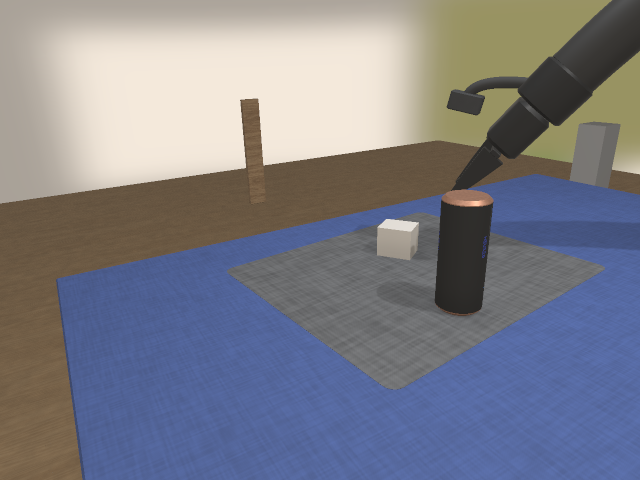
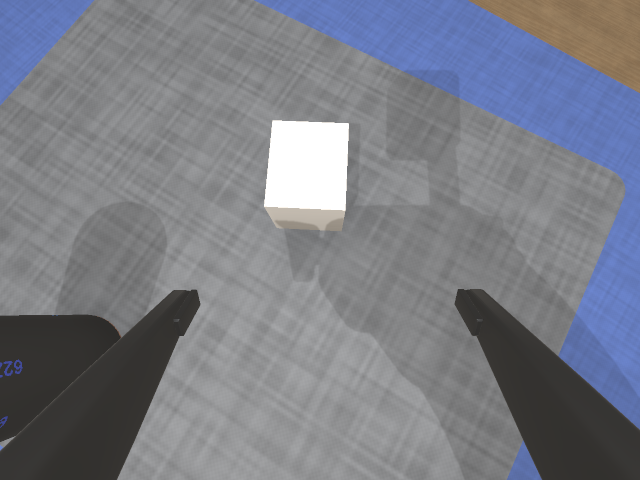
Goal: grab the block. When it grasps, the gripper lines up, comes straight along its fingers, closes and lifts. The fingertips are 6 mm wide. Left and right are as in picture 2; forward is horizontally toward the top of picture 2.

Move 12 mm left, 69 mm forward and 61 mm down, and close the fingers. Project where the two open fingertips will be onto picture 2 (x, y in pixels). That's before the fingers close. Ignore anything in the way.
(230, 175) and (377, 174)

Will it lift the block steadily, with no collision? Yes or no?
Yes
